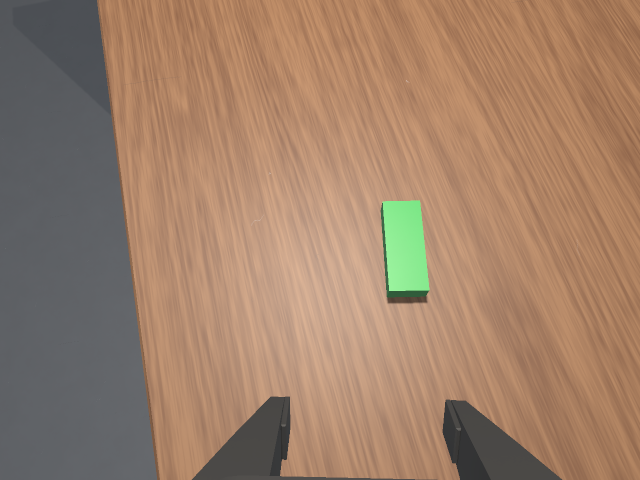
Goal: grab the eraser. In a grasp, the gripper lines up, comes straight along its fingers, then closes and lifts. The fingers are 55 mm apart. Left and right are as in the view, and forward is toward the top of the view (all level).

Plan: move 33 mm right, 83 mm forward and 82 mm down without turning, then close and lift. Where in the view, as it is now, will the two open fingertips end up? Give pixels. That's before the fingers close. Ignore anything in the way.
(360, 271) and (456, 272)

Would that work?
Yes

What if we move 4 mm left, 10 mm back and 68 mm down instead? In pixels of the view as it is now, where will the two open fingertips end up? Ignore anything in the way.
(291, 445) and (407, 448)

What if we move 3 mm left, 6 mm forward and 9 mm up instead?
(279, 392) and (438, 395)
